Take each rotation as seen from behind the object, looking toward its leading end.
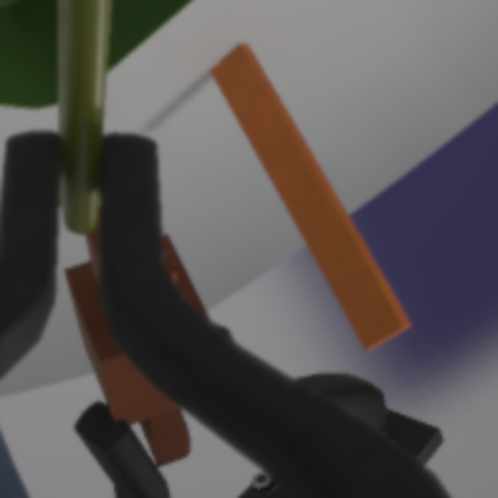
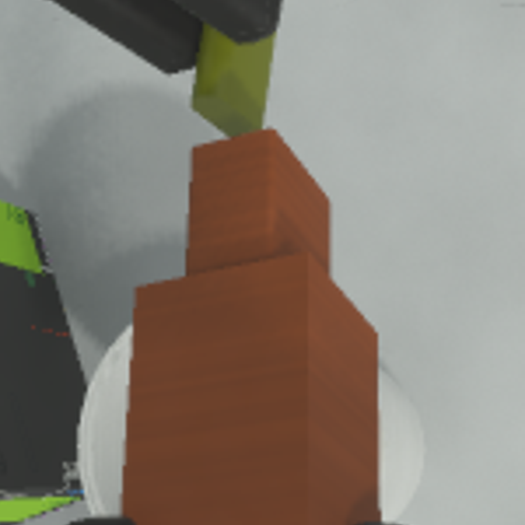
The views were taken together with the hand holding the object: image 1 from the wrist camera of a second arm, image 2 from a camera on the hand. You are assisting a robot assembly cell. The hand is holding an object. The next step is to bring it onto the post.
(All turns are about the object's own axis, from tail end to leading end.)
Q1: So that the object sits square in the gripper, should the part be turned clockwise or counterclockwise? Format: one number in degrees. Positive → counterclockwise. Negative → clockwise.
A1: -25
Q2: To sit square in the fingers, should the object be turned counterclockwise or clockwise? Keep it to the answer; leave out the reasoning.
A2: Clockwise
